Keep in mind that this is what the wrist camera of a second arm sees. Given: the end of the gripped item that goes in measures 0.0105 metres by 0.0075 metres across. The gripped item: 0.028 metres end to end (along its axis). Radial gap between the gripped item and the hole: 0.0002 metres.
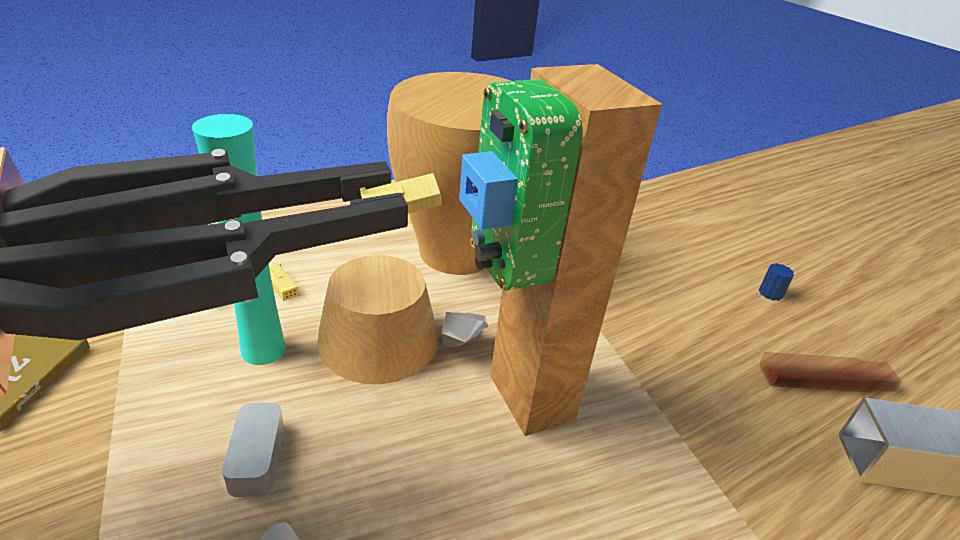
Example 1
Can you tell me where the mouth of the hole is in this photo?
(471, 191)
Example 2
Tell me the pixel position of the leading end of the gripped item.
(437, 189)
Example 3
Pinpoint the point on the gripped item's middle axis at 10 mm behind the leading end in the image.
(411, 195)
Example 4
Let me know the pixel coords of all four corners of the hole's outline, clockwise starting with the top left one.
(466, 175), (478, 189), (476, 208), (465, 194)
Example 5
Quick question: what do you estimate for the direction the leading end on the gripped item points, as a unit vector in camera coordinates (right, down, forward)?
[0.96, -0.26, 0.14]
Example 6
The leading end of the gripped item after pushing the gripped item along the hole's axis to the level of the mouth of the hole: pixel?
(460, 186)
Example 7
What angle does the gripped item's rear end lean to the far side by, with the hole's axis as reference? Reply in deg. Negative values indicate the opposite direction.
+12.3
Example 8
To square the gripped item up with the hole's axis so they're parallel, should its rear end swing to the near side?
Yes
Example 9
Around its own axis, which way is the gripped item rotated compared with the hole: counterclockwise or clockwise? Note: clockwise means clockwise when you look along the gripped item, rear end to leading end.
Clockwise
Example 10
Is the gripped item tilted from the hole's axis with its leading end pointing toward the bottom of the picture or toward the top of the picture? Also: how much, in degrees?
6.3 degrees up
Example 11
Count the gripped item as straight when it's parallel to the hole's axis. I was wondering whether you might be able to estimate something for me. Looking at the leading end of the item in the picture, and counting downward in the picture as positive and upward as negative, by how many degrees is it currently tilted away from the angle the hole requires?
-6.3°
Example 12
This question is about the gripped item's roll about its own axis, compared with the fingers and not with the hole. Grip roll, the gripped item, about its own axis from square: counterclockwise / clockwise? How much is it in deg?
12.4 degrees clockwise
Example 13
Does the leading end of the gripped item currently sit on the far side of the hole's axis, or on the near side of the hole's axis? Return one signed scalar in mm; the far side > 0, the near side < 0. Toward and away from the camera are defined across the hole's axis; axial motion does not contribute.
+10.9
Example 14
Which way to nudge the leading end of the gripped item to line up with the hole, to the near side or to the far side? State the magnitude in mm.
10.9 mm to the near side
